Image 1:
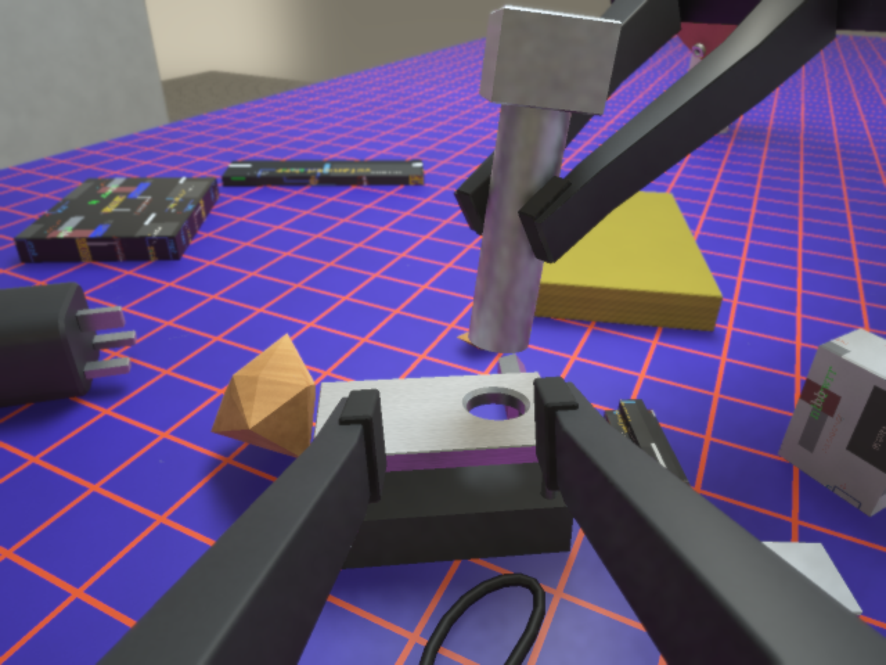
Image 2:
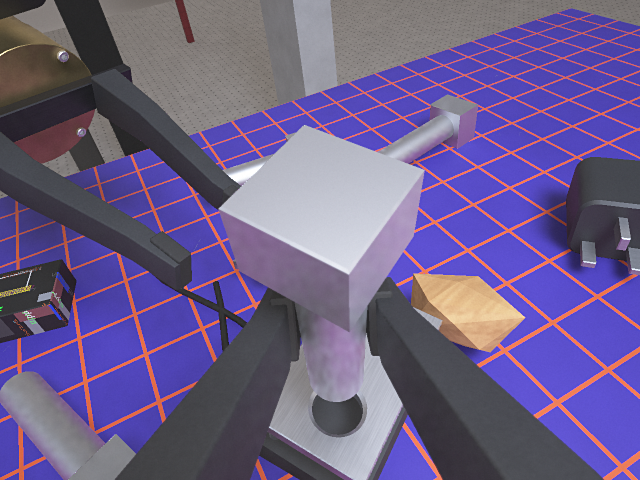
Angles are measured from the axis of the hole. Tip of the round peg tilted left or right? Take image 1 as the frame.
Left

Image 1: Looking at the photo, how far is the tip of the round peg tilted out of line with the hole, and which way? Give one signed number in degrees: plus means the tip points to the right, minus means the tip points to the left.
-6.5°

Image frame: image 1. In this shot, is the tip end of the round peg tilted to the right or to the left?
It's tilted to the left.

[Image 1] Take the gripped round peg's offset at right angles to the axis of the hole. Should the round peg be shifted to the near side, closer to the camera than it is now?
No

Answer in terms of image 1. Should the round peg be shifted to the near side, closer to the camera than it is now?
No
